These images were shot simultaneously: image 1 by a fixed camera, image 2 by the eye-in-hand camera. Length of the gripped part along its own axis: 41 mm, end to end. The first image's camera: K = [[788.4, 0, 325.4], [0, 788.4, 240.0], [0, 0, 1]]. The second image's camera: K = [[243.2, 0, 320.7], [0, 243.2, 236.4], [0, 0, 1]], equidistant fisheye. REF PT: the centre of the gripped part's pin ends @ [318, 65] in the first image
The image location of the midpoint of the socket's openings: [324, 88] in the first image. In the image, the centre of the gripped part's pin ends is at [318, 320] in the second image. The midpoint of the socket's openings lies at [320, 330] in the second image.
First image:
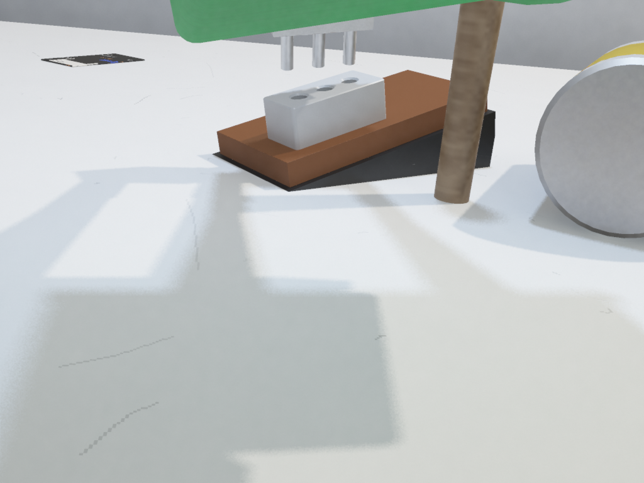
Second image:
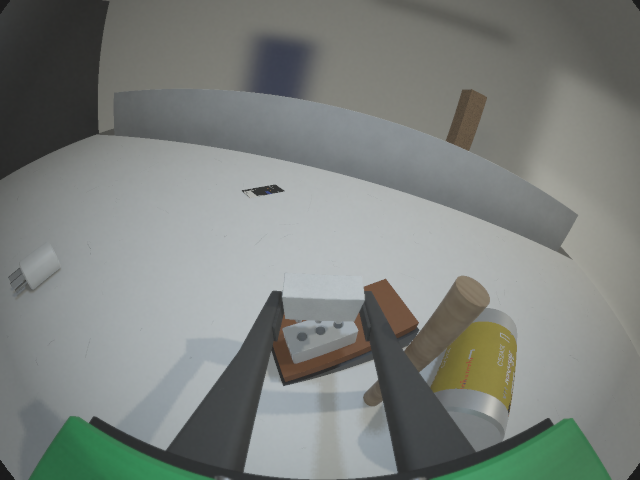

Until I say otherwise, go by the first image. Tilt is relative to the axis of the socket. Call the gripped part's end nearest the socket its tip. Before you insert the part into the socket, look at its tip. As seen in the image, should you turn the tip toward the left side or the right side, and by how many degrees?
The right side, 6 degrees
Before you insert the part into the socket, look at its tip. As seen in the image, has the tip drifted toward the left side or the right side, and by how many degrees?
The left side, 6 degrees
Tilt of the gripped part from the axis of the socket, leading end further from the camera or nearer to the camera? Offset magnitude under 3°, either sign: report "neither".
further
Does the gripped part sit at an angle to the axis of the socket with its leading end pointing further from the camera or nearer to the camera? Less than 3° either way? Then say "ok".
further
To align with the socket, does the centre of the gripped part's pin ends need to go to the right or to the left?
right
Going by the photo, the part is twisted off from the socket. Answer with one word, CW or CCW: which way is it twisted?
CW
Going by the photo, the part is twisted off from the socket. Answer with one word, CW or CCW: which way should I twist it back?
CCW
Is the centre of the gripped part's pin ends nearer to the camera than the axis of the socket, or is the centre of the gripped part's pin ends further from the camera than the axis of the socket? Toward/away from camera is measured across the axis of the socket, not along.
further
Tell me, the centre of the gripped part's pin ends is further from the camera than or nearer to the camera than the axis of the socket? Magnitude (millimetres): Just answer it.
further, 2.0 mm
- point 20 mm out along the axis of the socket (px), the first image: [319, 35]
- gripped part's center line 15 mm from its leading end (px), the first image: [319, 26]
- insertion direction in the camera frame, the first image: [0.08, 0.88, 0.47]
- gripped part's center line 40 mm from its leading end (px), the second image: [323, 287]
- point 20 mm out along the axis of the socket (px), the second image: [320, 312]
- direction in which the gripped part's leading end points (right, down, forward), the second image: [-0.07, 0.66, 0.75]
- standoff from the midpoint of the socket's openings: 8.3 mm
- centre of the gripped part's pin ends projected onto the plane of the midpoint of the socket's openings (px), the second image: [318, 326]
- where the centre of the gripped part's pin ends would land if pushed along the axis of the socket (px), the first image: [320, 86]
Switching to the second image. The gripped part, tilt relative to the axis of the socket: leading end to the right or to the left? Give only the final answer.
left
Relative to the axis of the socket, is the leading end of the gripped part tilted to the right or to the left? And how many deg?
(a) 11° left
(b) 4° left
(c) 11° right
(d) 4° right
b
